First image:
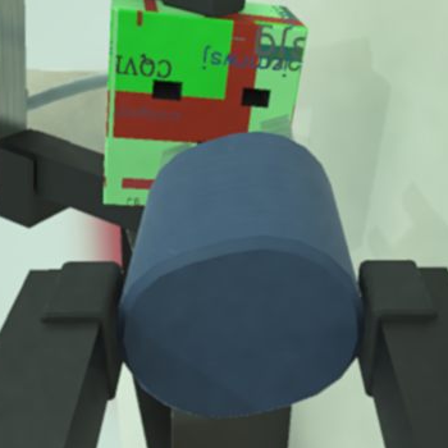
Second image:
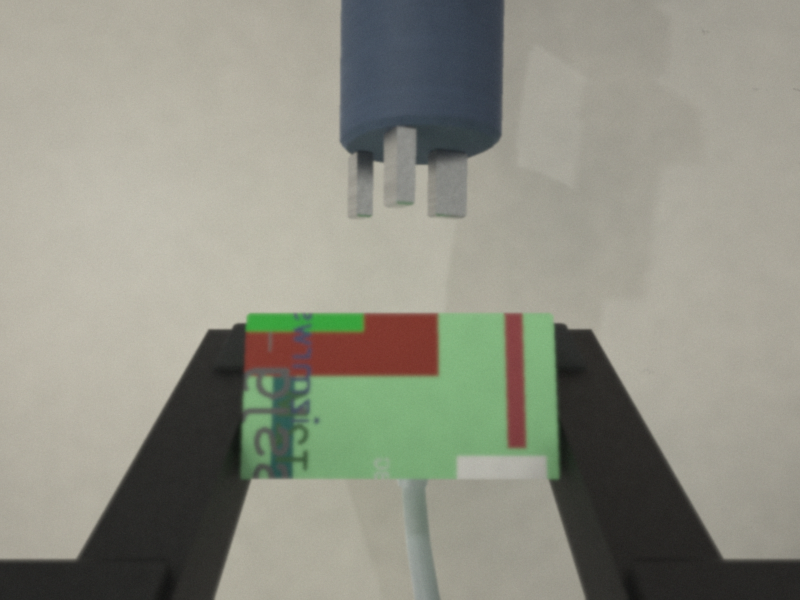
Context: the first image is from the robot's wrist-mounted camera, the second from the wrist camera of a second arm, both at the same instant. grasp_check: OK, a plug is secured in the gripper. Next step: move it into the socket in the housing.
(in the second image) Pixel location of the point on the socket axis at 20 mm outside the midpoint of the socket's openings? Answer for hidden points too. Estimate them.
[412, 231]

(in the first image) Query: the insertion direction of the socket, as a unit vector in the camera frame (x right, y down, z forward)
[-0.19, -0.49, 0.85]

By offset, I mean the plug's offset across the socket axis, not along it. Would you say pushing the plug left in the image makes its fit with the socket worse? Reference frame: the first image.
No

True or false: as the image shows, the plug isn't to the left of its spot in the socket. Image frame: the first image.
True

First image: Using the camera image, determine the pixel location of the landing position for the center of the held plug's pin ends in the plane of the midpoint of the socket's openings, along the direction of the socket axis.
[225, 136]

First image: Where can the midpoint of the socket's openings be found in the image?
[208, 130]

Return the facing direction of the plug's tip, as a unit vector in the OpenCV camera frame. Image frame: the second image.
[-0.01, 1.00, 0.03]

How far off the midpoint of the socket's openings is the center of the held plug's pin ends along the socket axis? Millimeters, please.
24.7 mm

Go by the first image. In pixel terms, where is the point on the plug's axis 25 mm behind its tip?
[240, 231]

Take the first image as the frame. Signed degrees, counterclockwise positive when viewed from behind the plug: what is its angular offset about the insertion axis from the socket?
+25

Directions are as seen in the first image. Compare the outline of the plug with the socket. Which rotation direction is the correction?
Clockwise

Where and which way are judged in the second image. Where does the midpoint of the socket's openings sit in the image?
[412, 324]

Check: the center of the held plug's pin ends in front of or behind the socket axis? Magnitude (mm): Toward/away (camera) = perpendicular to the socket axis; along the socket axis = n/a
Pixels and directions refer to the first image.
3.1 mm behind

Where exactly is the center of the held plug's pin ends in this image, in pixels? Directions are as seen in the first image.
[240, 177]

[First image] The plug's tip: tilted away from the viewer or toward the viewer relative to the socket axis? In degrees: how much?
3° away

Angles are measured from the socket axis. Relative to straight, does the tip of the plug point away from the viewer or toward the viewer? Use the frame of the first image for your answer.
away

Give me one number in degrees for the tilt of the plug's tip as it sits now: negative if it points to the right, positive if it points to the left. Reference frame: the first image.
-8°

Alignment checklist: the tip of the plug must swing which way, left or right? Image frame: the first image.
left

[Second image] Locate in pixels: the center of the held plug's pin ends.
[417, 215]

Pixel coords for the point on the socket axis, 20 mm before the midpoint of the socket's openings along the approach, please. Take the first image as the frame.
[218, 162]

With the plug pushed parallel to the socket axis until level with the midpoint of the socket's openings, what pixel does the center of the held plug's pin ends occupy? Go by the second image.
[417, 326]

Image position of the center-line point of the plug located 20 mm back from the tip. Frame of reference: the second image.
[418, 125]

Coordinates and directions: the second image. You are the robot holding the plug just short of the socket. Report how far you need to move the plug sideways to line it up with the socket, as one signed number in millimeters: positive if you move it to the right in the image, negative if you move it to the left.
-1.1 mm

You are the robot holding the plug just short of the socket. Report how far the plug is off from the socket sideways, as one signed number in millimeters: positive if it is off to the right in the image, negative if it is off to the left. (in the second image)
+1.1 mm
